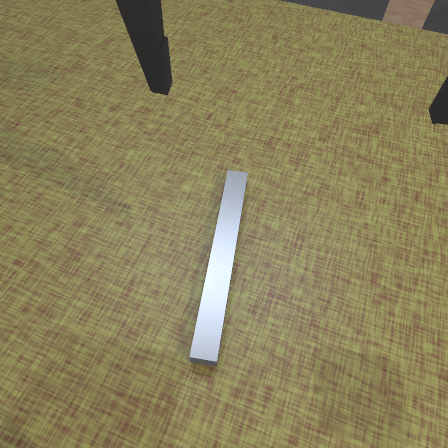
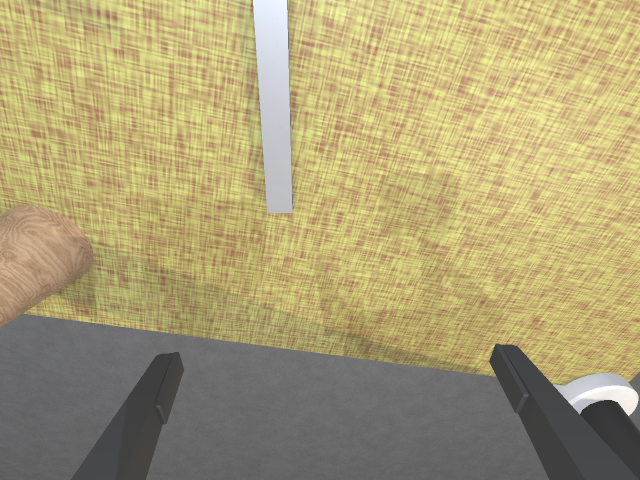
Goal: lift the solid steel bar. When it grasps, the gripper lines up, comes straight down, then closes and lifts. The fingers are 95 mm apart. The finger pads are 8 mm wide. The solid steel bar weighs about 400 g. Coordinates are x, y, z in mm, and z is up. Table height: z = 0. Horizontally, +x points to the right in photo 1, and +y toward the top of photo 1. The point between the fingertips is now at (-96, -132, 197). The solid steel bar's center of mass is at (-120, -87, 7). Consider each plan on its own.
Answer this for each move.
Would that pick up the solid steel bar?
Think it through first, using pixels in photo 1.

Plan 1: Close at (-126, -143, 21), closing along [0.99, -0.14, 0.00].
Open fingertips: (152, 300) and (279, 318)
Their height above the table: 21 mm
Way in: clear.
Between the pads: nothing. They close 6 mm short of it.
Answer: No

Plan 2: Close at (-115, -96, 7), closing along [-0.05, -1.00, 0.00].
Open fingertips: (227, 317) and (231, 217)
Their height above the table: 7 mm
Way in: a finger hits the solid steel bar at (236, 211).
Answer: No
